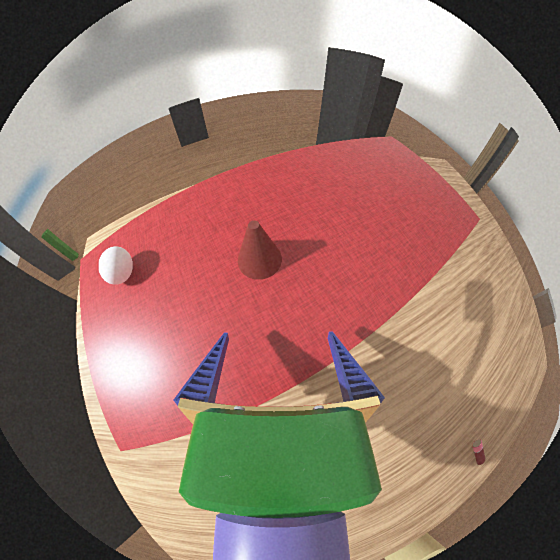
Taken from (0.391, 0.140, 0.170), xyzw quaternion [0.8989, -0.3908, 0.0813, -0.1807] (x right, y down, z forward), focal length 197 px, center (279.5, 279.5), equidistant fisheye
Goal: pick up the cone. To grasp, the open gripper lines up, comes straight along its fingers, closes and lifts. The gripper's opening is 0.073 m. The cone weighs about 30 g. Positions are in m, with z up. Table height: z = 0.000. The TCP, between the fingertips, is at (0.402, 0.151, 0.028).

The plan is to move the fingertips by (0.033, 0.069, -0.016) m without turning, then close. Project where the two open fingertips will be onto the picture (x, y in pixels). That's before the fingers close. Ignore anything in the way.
(210, 261) and (287, 259)

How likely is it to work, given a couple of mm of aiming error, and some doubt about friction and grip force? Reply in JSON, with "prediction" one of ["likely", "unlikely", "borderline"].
{"prediction": "borderline"}
